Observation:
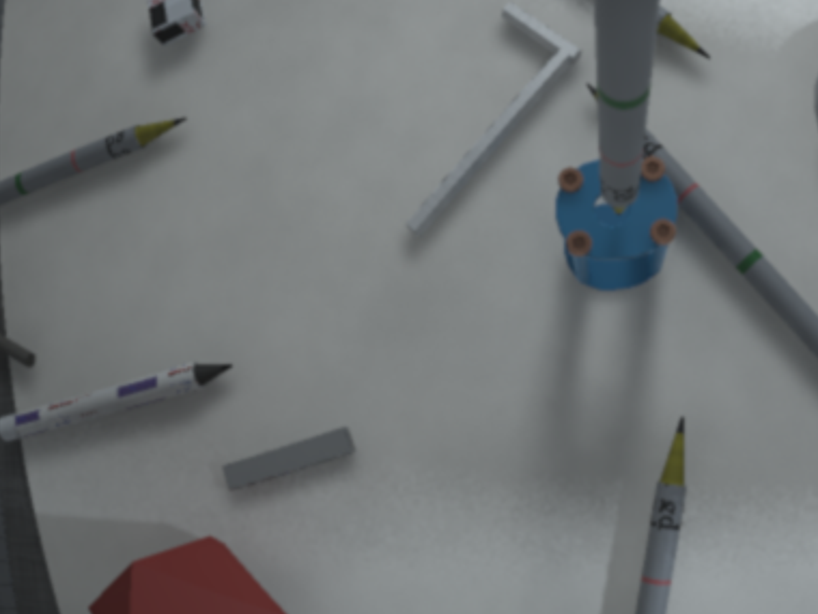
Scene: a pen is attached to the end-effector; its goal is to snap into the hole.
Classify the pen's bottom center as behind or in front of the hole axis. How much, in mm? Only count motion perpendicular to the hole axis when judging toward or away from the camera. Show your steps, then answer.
Bottom at [618, 213], hole at [611, 208]
Gap along the axis ≈ 2.0 mm
Pushed straight in, it lands at [618, 215]
Its miss has a component of 7.2 px toward the viewer
Scale that way ≈ 3.53 px/mm
Offset = 7.2 / 3.53 = 2.0 mm
=> in front, 2.0 mm
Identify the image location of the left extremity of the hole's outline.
[593, 207]
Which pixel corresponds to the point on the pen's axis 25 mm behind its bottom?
[619, 184]
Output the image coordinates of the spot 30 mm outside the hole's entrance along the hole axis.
[611, 172]
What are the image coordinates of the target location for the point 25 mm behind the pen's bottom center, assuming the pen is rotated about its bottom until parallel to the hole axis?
[619, 184]
